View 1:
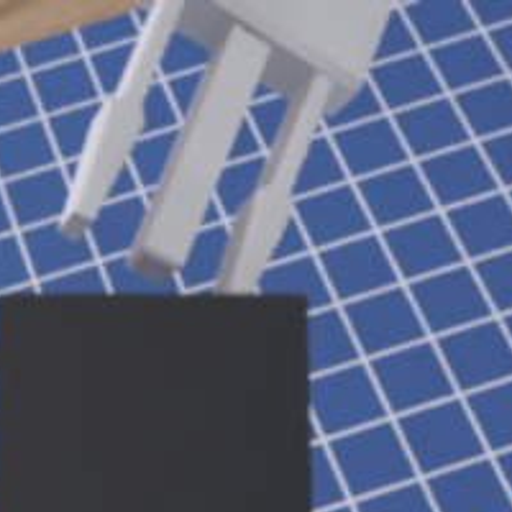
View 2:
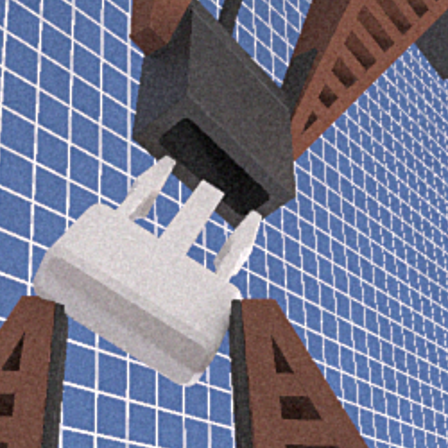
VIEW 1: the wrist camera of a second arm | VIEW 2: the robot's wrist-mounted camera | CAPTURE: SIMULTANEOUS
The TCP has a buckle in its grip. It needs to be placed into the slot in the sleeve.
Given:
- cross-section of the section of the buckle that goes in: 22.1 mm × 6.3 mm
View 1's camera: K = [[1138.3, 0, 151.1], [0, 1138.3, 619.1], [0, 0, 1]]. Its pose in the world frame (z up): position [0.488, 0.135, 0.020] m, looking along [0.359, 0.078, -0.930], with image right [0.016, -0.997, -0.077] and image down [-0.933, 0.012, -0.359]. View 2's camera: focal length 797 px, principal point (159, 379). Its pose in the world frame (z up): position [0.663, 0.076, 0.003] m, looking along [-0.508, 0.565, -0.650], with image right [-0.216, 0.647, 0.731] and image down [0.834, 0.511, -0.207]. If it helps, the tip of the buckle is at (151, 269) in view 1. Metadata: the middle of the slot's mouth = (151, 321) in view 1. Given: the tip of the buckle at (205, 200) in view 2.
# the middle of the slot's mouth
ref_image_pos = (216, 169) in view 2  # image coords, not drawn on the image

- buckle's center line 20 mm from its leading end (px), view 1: (220, 101)
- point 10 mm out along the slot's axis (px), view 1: (151, 227)
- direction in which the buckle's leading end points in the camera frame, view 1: [-0.36, 0.92, -0.14]
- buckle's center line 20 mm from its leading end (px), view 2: (172, 247)
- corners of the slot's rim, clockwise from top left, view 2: (155, 140), (186, 114), (273, 197), (242, 218)
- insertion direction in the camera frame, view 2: [0.06, -0.77, 0.63]
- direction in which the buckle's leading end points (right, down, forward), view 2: [0.30, -0.55, 0.78]
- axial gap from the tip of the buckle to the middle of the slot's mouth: 6.7 mm
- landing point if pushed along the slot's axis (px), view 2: (206, 176)
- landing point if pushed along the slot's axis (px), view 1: (151, 331)
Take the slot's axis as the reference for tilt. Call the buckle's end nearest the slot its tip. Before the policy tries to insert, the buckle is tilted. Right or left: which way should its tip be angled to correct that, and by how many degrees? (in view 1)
Right, 21.0 degrees
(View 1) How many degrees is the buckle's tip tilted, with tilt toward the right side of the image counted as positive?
-21.0°
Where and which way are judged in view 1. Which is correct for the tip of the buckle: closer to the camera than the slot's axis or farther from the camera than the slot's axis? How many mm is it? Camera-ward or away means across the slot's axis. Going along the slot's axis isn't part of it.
2.3 mm farther
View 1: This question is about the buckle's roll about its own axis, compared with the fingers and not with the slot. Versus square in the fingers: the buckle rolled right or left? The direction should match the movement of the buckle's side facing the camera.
left
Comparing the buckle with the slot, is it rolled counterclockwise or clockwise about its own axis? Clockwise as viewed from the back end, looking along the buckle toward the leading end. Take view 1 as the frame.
counterclockwise
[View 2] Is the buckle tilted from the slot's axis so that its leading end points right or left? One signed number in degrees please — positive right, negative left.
+14.0
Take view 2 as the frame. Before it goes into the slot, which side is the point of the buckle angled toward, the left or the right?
It's angled toward the right.
